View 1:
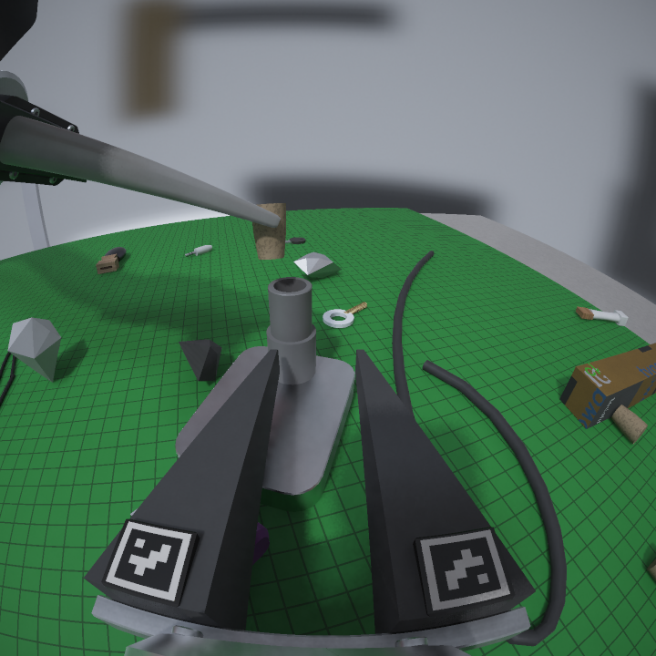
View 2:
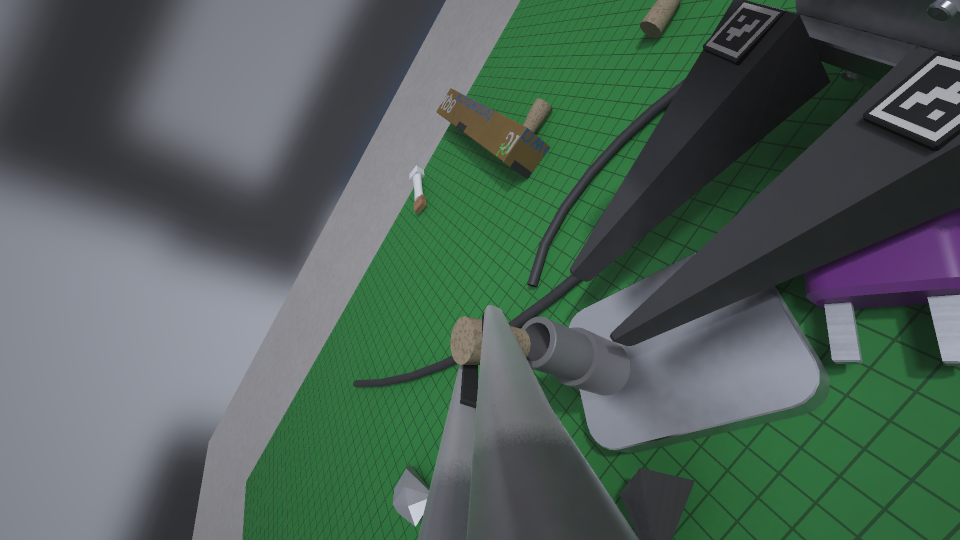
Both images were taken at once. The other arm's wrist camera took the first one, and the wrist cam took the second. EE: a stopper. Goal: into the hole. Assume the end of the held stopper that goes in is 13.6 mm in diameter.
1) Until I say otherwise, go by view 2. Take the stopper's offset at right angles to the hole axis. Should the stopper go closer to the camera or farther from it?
Farther
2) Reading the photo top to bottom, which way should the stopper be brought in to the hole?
Toward the top
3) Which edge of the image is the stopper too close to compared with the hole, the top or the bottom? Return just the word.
bottom
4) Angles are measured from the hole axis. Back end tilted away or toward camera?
away
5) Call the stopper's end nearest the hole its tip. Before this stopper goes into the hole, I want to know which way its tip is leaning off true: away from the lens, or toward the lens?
Toward the lens
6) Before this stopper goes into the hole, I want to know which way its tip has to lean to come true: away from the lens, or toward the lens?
Away from the lens
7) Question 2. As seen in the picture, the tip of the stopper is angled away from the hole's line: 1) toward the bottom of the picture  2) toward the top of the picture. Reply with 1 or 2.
2
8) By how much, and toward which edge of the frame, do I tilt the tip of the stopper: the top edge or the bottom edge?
11° toward the bottom edge
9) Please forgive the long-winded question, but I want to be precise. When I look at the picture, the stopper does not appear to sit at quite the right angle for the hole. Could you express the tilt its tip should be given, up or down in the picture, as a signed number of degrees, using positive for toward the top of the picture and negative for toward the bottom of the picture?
-11°
